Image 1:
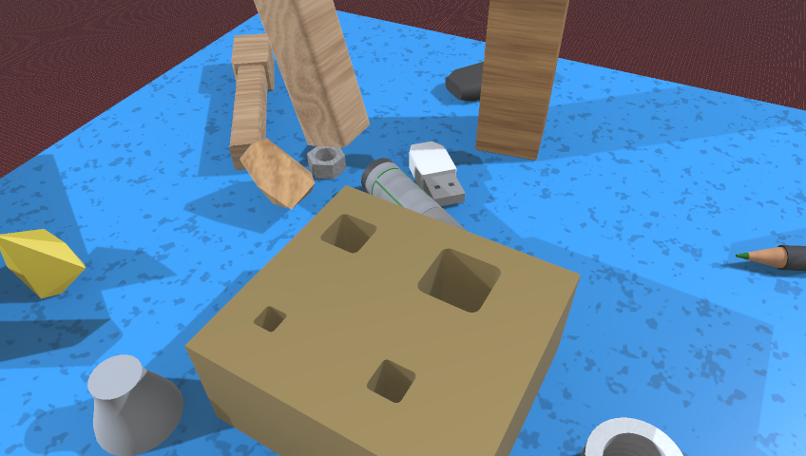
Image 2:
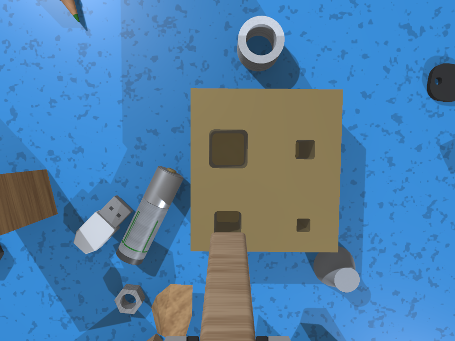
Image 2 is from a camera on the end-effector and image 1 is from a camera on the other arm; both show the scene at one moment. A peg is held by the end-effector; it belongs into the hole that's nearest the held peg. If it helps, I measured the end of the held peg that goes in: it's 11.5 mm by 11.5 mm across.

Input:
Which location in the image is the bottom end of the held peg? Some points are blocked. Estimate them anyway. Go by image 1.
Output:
(338,133)
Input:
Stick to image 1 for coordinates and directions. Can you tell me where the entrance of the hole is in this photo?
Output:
(348,232)
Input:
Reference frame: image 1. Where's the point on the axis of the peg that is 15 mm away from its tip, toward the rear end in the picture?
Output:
(318,72)
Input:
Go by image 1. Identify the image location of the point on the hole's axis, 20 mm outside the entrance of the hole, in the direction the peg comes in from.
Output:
(343,174)
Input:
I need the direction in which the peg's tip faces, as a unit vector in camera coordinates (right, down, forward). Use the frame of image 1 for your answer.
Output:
[0.23, 0.79, 0.57]
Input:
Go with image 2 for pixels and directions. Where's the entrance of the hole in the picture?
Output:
(227,224)
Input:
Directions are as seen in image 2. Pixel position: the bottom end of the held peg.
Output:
(228,247)
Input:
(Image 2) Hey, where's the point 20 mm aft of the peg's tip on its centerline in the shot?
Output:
(228,288)
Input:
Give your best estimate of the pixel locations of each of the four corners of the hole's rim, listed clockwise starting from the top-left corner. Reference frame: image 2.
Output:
(214,211), (241,211), (241,238), (214,238)
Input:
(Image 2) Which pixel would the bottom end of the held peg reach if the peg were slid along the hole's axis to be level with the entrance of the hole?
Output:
(228,224)
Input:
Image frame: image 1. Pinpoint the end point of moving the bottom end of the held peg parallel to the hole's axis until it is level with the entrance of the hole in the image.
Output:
(348,233)
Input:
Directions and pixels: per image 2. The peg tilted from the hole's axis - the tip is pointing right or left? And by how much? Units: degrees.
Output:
0.3° right
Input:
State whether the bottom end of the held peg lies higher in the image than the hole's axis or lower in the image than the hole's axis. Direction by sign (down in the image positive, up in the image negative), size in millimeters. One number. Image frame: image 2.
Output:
0.0
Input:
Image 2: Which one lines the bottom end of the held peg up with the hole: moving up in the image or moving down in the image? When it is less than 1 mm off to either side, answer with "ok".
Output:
ok
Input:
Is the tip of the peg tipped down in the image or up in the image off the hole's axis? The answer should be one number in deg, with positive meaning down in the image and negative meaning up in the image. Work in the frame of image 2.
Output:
-15.4
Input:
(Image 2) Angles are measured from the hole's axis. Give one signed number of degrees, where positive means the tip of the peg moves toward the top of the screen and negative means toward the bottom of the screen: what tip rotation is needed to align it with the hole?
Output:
-15.4
